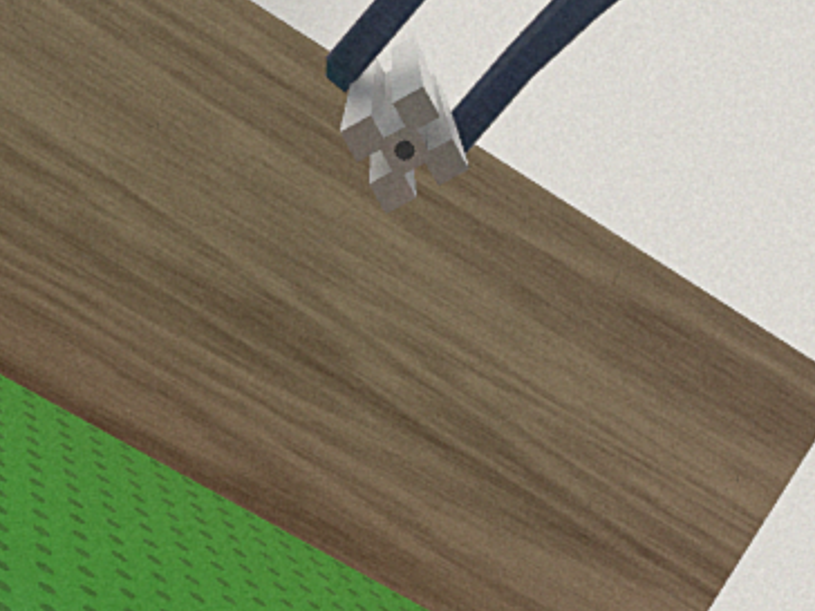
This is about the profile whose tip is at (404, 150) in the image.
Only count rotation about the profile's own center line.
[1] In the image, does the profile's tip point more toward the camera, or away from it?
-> Toward
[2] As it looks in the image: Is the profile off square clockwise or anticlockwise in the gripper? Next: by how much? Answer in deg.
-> Clockwise, 21 deg
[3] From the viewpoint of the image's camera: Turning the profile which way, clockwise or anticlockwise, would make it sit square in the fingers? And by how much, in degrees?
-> Anticlockwise, 21 deg
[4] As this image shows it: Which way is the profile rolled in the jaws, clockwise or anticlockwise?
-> Clockwise
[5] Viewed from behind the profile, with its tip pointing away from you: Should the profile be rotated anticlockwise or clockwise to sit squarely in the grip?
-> Clockwise
